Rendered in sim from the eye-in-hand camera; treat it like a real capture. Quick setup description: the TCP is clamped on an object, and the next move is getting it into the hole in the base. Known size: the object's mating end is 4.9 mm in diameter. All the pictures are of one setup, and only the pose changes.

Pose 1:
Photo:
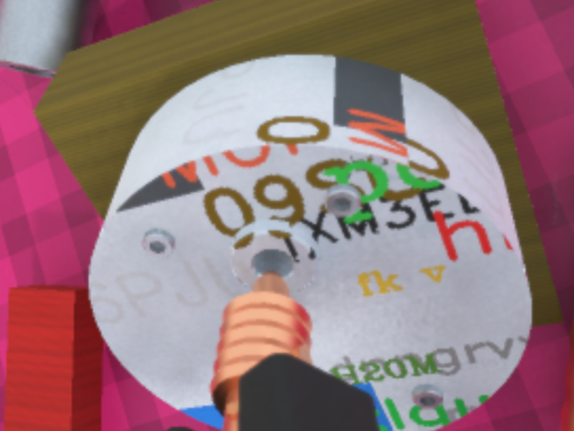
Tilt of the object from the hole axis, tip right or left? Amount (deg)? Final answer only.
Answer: 0°
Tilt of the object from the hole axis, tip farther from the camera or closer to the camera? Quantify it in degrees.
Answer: 0°
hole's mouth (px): (273, 265)
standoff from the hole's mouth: 0.0023 m

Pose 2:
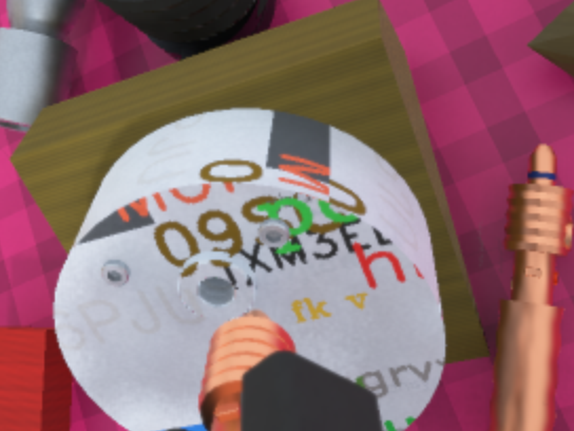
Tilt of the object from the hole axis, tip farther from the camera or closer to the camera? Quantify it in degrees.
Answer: 8° farther
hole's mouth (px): (215, 292)
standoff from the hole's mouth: 0.0096 m

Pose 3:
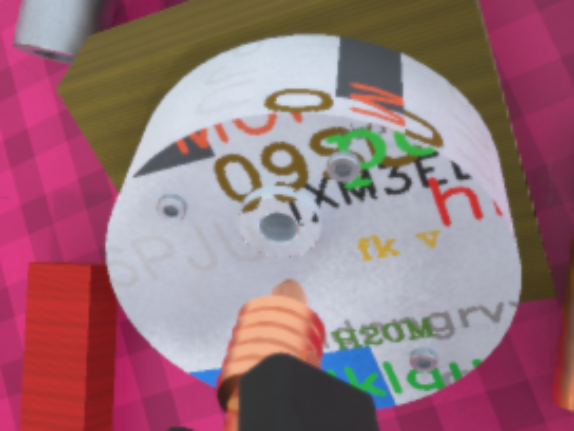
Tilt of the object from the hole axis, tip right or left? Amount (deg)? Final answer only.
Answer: 5° right
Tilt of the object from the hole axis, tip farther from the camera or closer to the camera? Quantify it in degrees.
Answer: 2° farther
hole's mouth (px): (278, 228)
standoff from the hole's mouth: 0.0114 m

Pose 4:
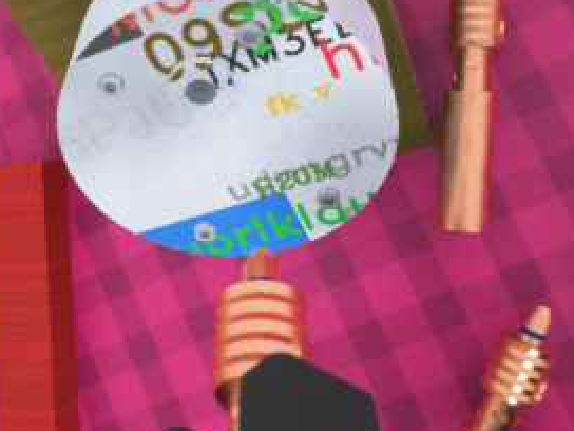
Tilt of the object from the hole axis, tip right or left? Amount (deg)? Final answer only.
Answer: 0°
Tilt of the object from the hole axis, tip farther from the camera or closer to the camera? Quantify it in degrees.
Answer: 5° closer
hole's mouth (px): (201, 93)
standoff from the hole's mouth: 0.0424 m

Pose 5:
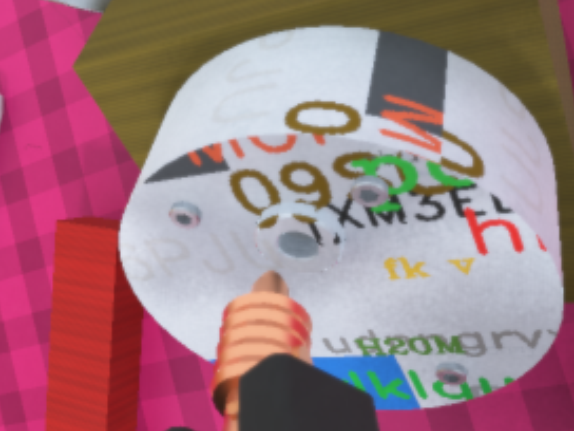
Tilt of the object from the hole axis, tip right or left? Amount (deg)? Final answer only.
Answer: 5° left
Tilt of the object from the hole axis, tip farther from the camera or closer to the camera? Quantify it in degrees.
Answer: 9° farther
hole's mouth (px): (297, 246)
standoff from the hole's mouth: 0.0046 m

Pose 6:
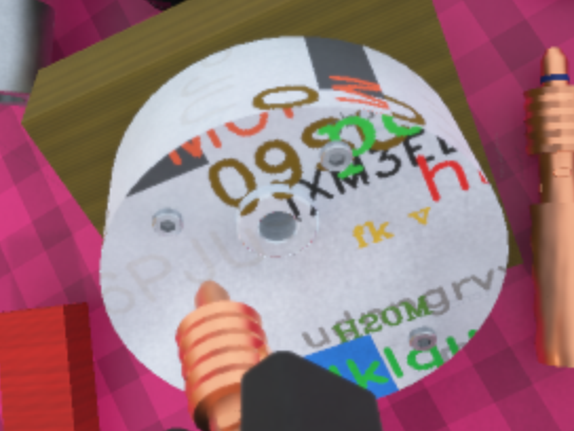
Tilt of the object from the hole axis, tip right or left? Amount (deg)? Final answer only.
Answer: 8° left
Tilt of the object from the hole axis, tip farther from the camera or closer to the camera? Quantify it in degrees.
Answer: 4° closer
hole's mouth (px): (277, 227)
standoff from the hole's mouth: 0.0115 m

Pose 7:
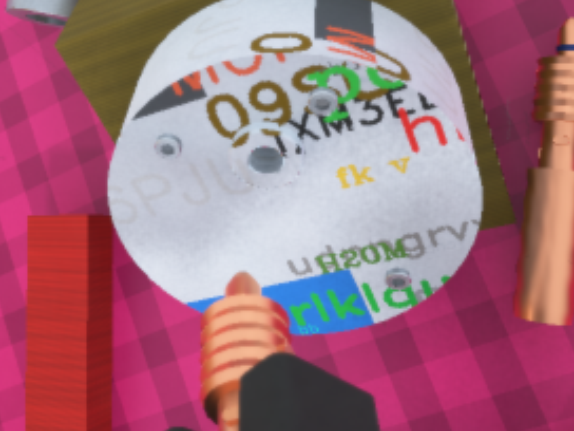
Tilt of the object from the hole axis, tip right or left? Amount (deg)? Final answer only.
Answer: 7° left
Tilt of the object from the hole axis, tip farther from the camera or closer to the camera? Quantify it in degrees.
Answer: 1° farther
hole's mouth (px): (265, 161)
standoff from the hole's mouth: 0.0271 m

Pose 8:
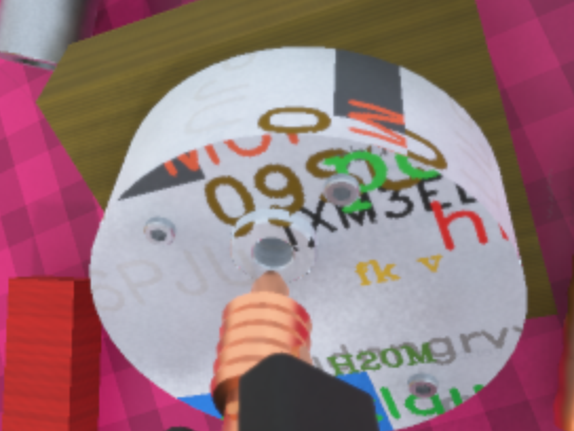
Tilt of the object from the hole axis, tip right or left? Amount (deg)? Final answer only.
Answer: 0°
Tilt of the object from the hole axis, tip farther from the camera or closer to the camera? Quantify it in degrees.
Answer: 0°
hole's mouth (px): (272, 253)
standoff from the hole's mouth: 0.0044 m
